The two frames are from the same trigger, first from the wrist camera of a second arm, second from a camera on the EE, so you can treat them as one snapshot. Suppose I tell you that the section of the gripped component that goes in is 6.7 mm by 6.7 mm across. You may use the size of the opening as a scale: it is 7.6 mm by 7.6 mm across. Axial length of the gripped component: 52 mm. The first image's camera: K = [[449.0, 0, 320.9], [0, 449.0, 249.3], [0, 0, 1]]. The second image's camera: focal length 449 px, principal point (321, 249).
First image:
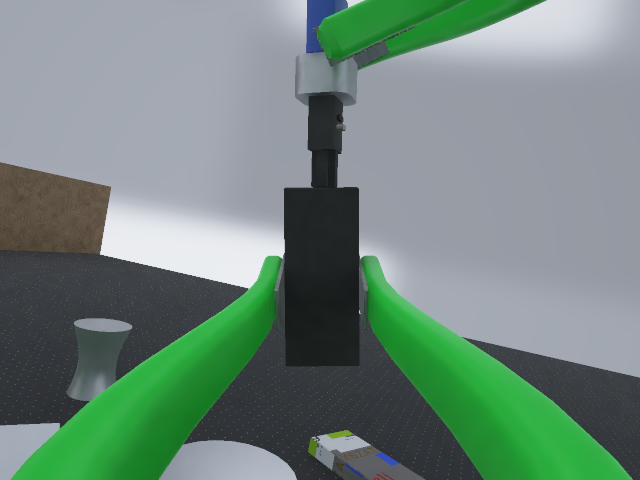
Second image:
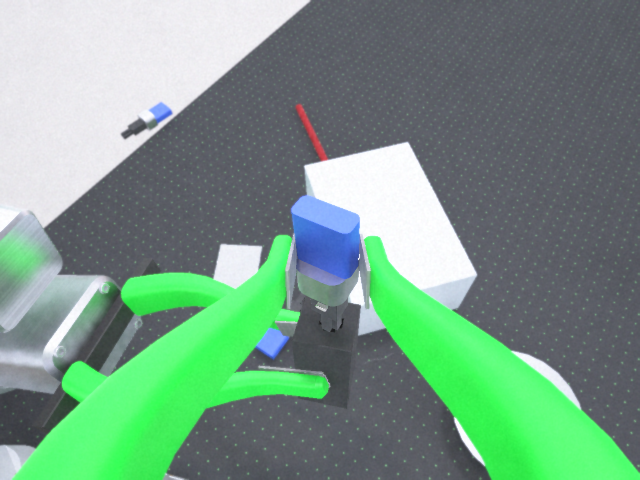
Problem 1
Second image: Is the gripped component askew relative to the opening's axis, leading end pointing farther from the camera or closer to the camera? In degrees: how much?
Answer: Farther, 1°
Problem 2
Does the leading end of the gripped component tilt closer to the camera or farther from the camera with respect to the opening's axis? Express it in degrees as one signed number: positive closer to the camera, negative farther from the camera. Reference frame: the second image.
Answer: -1
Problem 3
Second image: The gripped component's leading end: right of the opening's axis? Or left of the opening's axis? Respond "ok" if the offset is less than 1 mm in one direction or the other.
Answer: ok
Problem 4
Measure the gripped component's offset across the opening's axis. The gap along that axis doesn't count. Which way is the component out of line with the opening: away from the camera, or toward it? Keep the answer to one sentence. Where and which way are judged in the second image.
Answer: It is out of line toward the camera.
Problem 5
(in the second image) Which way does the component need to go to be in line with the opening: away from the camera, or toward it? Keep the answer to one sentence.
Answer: It needs to go away from the camera.
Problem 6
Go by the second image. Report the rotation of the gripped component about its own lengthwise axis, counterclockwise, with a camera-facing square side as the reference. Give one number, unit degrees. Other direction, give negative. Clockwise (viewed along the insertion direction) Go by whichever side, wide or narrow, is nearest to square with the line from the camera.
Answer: -32
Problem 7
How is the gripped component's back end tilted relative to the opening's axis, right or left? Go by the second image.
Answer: Left
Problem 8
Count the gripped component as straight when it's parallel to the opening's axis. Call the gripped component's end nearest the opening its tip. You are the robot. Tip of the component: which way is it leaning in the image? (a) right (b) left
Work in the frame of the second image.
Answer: a
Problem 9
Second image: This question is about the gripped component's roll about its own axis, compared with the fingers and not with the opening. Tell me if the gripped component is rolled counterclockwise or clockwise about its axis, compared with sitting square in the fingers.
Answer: Clockwise
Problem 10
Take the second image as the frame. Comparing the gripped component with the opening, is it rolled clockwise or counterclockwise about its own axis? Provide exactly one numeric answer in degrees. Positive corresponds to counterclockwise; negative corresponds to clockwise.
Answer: -18
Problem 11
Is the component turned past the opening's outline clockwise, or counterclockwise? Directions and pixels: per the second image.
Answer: clockwise
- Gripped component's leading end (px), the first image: (324, 187)
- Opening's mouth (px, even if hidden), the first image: (319, 190)
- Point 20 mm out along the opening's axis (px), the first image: (318, 117)
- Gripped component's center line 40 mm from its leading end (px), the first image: (327, 38)
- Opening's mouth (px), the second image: (331, 321)
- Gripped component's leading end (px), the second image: (330, 323)
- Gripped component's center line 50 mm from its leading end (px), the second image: (325, 218)
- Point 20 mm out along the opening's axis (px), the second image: (331, 285)
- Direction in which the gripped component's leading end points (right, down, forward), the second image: [0.04, 0.65, 0.76]
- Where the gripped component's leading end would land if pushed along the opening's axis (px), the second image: (330, 324)
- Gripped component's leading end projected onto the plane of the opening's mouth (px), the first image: (324, 190)
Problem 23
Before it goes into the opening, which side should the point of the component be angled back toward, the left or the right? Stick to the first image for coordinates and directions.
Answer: It should be angled back toward the right.
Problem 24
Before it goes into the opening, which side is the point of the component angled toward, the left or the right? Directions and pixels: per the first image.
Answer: It's angled toward the left.
